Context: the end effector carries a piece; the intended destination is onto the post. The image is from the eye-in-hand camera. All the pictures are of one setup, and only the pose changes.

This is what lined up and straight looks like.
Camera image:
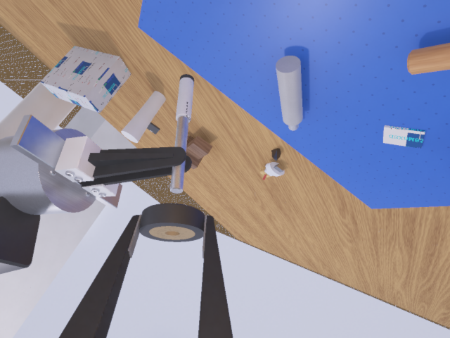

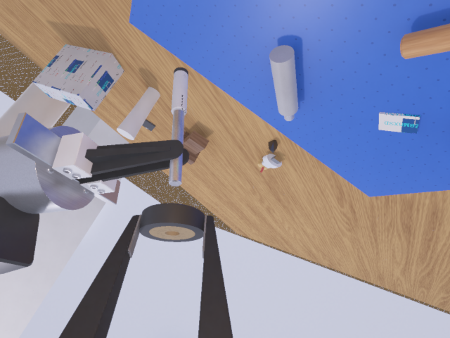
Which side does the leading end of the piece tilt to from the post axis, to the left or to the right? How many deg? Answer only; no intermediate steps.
Right, 2°
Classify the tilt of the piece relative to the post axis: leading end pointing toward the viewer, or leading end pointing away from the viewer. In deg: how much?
0°
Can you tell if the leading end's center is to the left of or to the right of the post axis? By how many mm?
Right, 0.4 mm
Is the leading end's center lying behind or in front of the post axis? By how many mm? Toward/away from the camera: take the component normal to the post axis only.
Behind, 1.5 mm
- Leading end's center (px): (174, 214)
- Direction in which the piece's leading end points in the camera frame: [0.00, -0.87, 0.49]

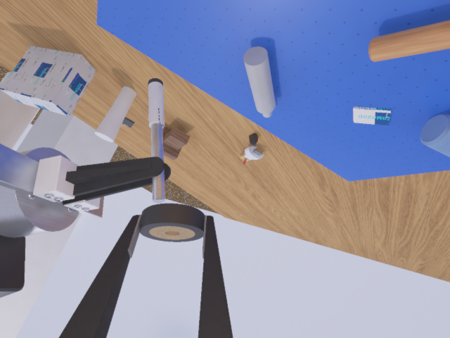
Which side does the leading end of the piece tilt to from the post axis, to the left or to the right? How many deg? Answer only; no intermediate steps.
Right, 8°
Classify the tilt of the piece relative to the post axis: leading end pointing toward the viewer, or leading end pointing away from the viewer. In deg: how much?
Away, 3°
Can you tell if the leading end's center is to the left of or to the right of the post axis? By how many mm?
Right, 8.8 mm
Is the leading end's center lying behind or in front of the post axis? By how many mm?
In front, 9.6 mm
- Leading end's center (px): (174, 214)
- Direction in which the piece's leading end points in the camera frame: [0.00, -0.87, 0.49]

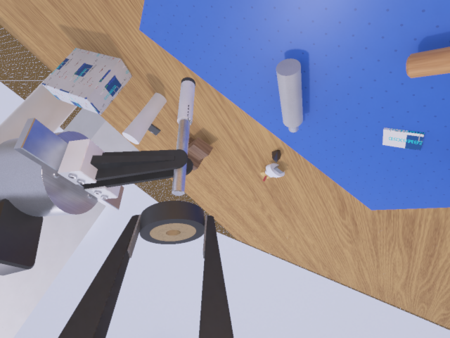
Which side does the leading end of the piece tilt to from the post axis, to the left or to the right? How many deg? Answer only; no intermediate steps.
Left, 6°
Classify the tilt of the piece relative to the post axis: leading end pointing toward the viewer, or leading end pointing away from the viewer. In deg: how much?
Away, 6°
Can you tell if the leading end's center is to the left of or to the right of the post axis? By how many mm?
Left, 1.8 mm
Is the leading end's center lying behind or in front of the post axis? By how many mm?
In front, 2.1 mm
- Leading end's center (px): (173, 214)
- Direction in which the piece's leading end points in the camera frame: [-0.12, -0.83, 0.55]

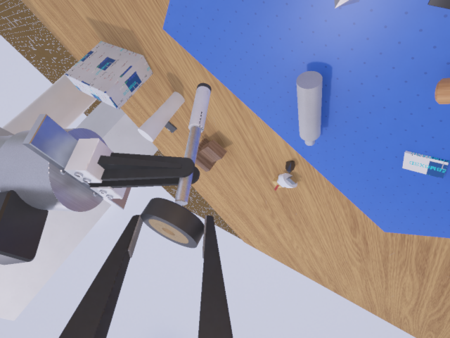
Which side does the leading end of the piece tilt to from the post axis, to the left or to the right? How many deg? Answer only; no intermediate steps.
Right, 18°
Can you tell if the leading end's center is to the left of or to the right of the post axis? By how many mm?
Left, 0.2 mm
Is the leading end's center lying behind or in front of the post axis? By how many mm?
In front, 1.3 mm
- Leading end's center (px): (178, 215)
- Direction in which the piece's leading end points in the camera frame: [0.41, -0.77, 0.49]

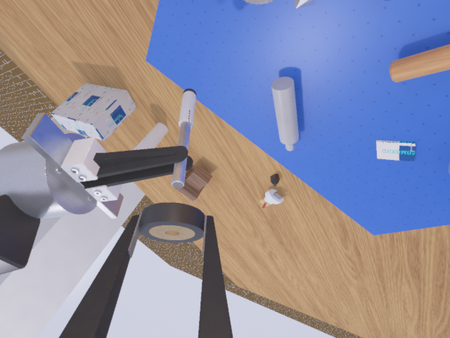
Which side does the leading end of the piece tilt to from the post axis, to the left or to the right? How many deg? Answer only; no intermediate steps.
Left, 1°
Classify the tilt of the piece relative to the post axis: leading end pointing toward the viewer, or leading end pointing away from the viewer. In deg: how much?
Toward, 8°
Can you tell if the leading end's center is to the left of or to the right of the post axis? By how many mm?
Right, 0.2 mm
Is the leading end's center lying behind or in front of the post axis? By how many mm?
Behind, 1.5 mm
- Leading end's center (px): (174, 214)
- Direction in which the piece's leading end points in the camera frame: [0.00, -0.86, 0.51]

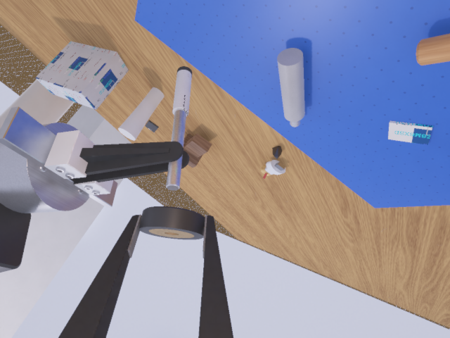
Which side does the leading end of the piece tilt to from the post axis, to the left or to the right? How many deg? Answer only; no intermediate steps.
Right, 4°
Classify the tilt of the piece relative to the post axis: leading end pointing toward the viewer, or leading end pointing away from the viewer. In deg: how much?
Toward, 7°
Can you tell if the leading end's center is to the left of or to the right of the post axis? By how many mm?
Right, 2.7 mm
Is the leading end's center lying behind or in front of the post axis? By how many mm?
Behind, 8.9 mm
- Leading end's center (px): (174, 214)
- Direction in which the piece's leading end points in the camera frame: [0.08, -0.92, 0.38]

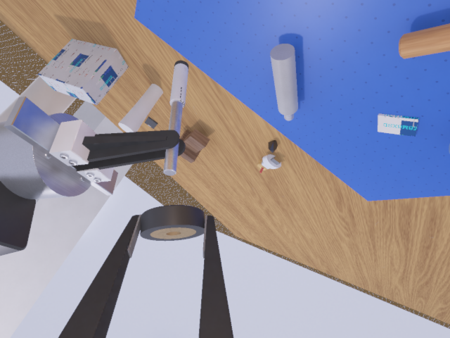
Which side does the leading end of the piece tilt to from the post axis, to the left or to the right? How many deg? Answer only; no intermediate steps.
Left, 7°
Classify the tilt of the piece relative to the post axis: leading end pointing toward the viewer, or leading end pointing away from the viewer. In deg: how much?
Toward, 3°
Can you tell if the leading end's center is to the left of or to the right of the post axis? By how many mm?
Right, 4.7 mm
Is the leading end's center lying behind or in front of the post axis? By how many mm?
Behind, 2.9 mm
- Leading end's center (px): (173, 214)
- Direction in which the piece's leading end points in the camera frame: [-0.10, -0.90, 0.42]
